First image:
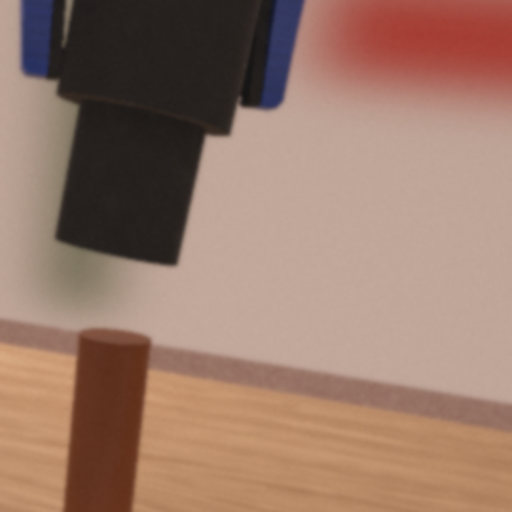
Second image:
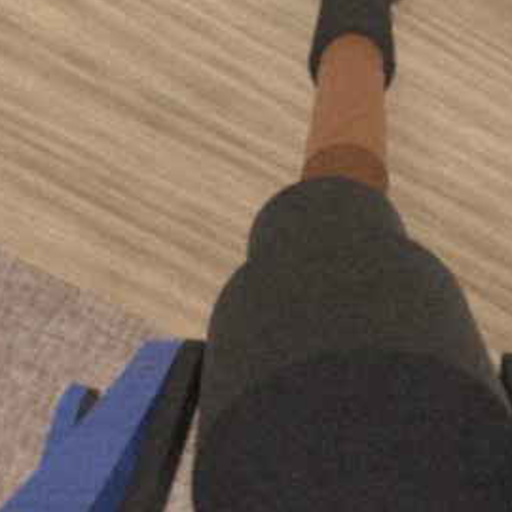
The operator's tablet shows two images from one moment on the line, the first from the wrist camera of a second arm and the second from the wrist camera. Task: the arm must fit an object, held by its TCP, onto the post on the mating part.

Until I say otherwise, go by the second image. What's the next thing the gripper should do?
Tilt the object's rear end 6 degrees left, pivoting on its leading end. Shift the object 2 mm right and 3 mm towards the camera. Then slide it straight on.
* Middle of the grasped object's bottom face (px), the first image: (116, 252)
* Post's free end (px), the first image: (115, 336)
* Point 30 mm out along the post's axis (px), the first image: (131, 178)
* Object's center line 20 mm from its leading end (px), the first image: (138, 142)
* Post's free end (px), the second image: (344, 184)
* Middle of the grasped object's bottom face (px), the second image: (327, 249)
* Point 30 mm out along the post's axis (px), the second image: (338, 278)
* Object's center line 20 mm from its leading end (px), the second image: (337, 322)
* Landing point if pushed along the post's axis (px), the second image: (331, 201)
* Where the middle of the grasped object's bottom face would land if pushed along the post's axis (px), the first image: (107, 338)
